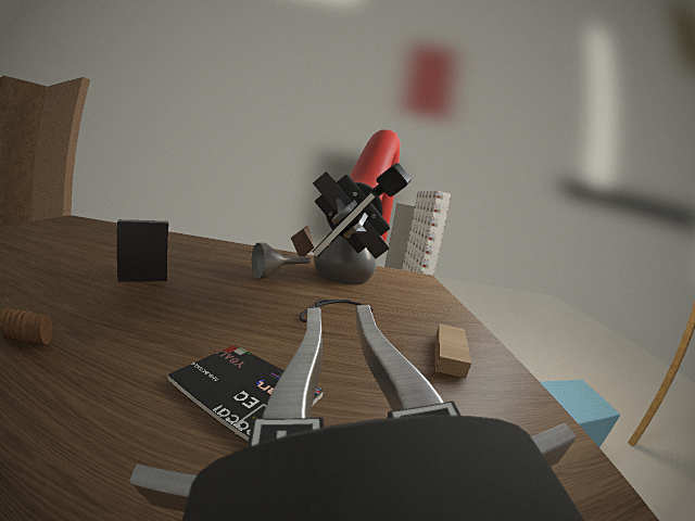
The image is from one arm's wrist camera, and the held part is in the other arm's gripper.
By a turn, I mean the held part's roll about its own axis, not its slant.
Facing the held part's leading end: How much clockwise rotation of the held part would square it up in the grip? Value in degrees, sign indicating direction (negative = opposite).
6
